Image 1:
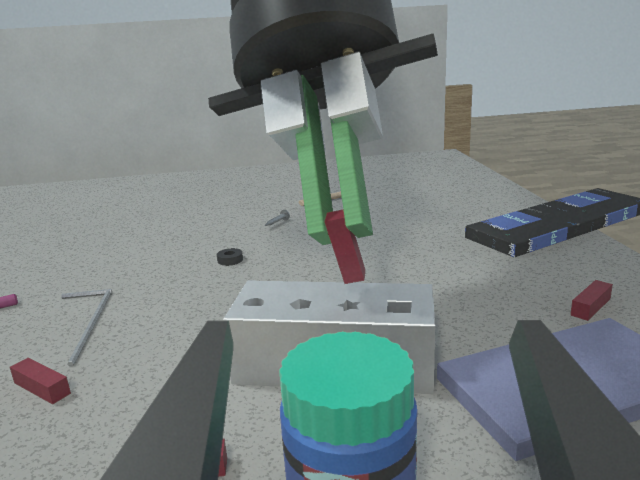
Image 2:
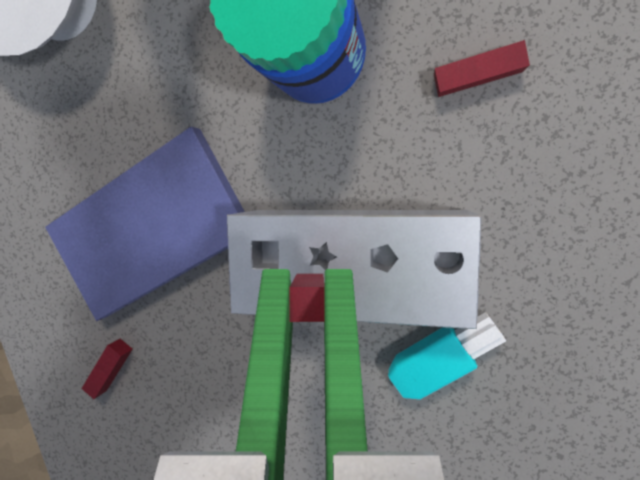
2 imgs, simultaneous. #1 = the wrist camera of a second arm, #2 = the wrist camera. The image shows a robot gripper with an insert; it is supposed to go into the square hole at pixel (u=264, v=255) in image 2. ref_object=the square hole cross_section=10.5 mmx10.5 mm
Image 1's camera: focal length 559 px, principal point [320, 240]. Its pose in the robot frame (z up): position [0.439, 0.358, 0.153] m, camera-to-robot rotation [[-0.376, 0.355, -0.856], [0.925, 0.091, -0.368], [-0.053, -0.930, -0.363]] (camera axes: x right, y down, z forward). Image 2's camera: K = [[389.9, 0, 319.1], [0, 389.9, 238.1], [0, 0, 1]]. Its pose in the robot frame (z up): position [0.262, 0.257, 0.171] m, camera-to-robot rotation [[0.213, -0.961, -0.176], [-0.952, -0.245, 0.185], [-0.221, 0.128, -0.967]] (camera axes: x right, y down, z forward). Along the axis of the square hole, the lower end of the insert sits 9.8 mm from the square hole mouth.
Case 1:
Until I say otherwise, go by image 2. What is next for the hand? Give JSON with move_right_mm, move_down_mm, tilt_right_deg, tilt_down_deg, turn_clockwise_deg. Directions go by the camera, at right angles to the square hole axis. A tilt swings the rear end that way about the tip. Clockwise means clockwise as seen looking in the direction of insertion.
{"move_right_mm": -20.0, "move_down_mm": -8.7, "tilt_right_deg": -13, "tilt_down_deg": 6, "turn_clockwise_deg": 0}
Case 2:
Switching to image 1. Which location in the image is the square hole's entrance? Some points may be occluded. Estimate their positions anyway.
[399, 306]
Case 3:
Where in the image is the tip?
[355, 277]
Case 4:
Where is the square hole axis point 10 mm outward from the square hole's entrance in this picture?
[399, 286]
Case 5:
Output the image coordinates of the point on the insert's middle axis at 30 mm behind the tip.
[337, 218]
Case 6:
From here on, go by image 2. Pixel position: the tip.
[310, 286]
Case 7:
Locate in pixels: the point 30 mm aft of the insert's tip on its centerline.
[307, 303]
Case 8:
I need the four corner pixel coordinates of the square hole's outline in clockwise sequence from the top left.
[251, 241], [277, 241], [278, 269], [252, 268]
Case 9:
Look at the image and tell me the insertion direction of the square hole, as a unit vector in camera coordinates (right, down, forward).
[0.22, -0.13, 0.97]
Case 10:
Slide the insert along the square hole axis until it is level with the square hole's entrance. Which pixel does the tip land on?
[316, 280]
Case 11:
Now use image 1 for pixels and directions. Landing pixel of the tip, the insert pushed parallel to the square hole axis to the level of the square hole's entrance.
[355, 296]
